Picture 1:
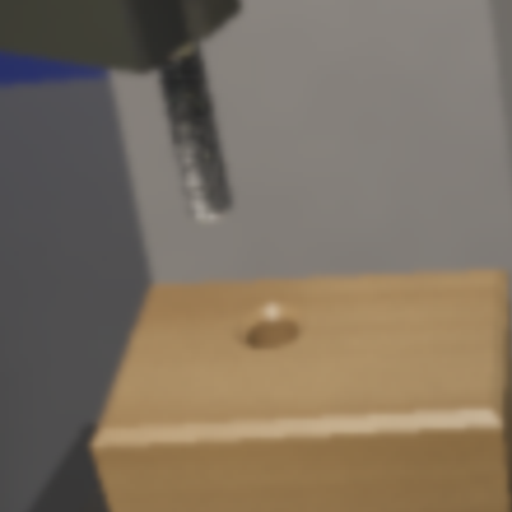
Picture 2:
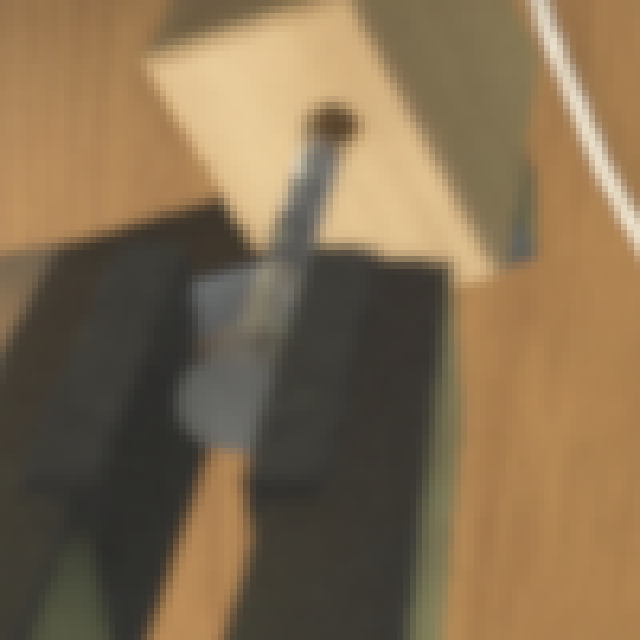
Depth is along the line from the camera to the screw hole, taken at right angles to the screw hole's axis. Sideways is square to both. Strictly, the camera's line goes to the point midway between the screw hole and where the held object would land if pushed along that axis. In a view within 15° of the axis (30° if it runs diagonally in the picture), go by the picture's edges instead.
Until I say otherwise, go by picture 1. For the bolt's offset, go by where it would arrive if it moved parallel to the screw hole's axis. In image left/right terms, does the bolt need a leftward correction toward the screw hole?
No
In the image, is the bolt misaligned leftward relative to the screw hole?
Yes
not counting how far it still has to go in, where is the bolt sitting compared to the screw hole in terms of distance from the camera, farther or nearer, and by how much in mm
farther, 3.8 mm
